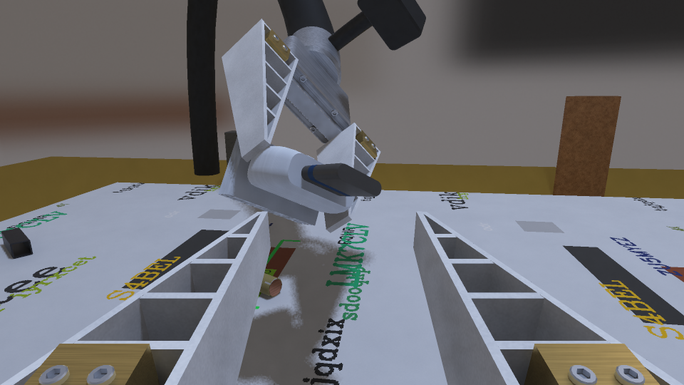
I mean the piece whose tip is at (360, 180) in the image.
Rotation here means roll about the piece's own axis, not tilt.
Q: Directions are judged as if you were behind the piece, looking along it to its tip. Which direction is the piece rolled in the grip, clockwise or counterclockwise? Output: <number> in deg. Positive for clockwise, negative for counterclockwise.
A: 18
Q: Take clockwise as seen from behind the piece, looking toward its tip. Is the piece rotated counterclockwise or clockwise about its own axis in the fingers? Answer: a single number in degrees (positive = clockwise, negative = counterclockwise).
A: 18
